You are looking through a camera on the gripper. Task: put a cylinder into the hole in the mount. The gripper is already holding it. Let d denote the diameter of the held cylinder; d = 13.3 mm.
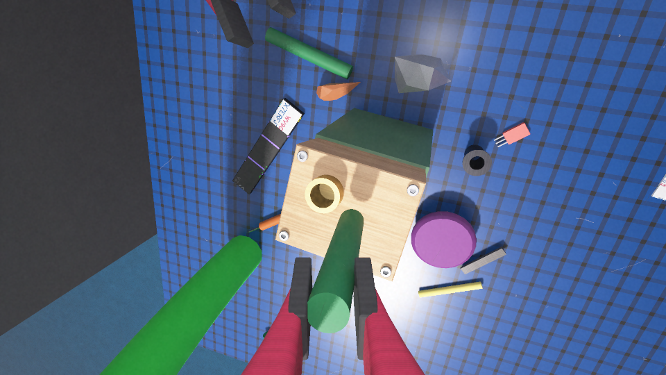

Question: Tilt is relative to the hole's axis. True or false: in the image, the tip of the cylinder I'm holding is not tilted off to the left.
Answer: False

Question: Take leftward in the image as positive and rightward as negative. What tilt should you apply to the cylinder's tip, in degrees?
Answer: -6.3°

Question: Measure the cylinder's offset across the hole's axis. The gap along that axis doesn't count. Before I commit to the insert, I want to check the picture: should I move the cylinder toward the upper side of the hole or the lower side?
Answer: Move it toward the upper side in the picture.

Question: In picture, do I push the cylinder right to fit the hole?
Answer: No

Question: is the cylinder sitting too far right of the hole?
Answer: yes

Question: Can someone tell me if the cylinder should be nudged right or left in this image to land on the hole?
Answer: It should be nudged left.
